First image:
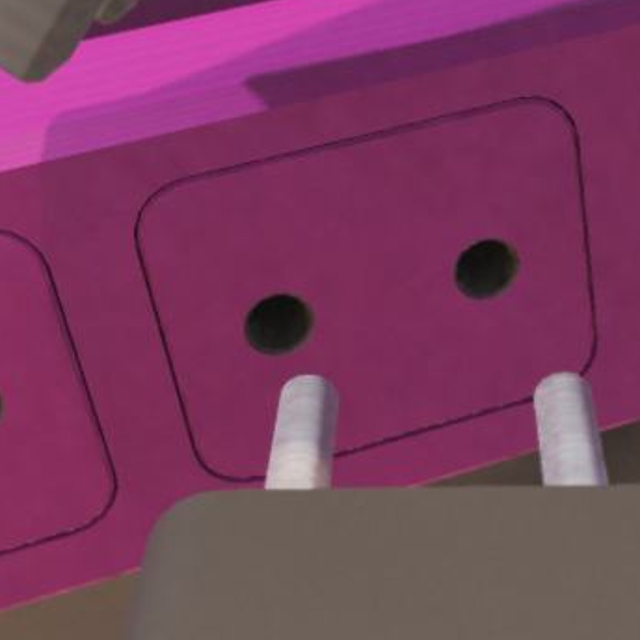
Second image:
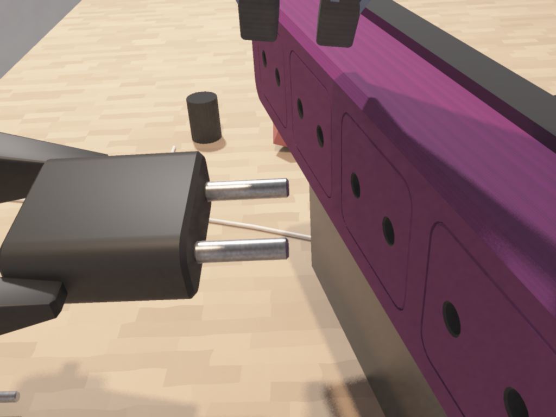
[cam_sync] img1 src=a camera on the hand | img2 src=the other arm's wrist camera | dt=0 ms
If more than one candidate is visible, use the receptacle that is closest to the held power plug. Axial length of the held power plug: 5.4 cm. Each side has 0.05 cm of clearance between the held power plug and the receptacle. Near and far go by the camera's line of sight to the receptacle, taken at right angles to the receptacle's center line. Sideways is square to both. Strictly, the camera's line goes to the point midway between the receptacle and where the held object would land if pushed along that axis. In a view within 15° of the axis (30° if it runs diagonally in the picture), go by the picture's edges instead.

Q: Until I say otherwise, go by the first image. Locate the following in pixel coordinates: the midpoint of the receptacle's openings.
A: (384, 296)
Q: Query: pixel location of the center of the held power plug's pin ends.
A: (436, 393)
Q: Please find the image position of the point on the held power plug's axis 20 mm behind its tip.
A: (437, 591)
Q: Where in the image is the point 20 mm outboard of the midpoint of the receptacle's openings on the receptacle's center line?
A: (447, 423)
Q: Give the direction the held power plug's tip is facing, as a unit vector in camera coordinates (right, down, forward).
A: [-0.03, -0.48, 0.88]
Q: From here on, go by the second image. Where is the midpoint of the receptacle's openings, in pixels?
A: (370, 207)
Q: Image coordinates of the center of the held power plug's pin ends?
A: (288, 216)
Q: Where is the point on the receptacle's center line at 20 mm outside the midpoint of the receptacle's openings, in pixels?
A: (280, 224)
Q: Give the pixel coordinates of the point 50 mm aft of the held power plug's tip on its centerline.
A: (54, 227)
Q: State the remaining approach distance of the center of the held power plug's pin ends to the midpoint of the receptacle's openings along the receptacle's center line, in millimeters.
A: 18.1 mm
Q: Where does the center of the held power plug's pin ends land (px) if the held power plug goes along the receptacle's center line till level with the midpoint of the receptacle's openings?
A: (370, 200)
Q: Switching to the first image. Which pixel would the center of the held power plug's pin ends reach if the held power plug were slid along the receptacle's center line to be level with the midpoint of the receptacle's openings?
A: (381, 281)
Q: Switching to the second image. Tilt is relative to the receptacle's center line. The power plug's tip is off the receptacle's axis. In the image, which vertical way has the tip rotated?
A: Down
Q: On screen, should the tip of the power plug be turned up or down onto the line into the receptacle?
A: up
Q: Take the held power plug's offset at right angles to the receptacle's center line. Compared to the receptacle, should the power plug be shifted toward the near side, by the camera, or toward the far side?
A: Toward the far side, 0.8 mm.
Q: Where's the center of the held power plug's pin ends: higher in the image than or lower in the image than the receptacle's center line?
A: Higher
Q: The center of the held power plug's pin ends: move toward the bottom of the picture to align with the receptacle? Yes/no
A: Yes
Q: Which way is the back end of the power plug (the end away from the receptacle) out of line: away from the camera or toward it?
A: Away from the camera
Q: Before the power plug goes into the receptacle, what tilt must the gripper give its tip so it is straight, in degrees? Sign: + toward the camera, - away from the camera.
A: -14°
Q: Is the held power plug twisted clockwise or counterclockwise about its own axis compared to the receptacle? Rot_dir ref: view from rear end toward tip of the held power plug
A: Clockwise
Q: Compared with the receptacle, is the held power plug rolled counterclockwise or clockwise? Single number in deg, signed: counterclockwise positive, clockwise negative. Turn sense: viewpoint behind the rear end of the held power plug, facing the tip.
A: -7
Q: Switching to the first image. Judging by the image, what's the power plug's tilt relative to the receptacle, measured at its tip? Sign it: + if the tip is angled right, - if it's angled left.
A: 15°
